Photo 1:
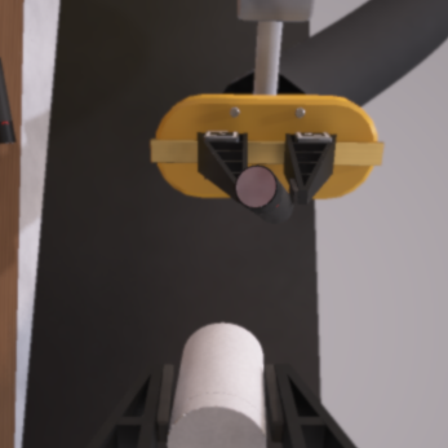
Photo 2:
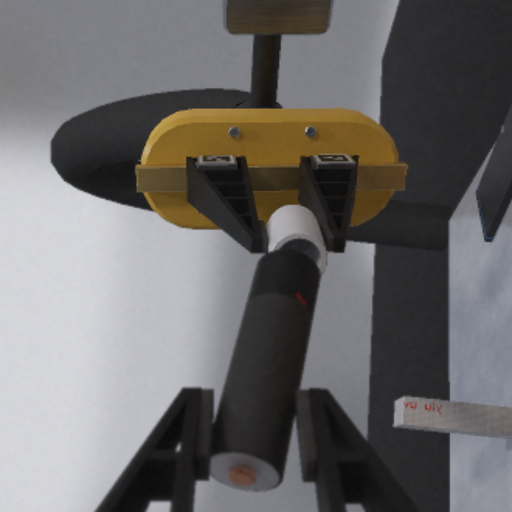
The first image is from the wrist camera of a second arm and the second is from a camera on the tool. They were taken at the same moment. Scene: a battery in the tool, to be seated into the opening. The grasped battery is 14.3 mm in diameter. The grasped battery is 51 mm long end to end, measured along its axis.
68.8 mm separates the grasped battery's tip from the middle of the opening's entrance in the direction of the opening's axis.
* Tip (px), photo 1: (255, 186)
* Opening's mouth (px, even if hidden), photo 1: (222, 357)
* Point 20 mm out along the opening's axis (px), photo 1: (225, 318)
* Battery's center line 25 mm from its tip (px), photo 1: (267, 197)
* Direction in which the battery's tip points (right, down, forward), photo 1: [-0.25, 0.08, -0.97]
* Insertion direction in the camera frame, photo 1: [-0.06, 0.48, -0.87]
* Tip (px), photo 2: (288, 272)
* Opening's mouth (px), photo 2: (298, 260)
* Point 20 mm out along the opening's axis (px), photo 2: (302, 284)
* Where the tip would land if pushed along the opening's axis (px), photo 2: (276, 191)
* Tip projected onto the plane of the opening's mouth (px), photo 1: (260, 271)
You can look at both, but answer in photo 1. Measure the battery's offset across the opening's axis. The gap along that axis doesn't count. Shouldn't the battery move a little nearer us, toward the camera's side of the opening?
No
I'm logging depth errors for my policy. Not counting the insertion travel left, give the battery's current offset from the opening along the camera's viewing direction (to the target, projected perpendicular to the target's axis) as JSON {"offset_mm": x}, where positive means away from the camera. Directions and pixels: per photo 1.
{"offset_mm": -22.3}
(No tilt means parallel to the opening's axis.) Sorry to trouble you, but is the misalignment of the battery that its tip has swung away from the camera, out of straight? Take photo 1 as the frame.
No
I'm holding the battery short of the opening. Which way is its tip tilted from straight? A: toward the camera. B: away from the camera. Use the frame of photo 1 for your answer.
A
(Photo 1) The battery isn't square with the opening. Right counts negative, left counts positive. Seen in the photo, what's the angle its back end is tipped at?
-11°
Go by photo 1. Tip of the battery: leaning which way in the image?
Left
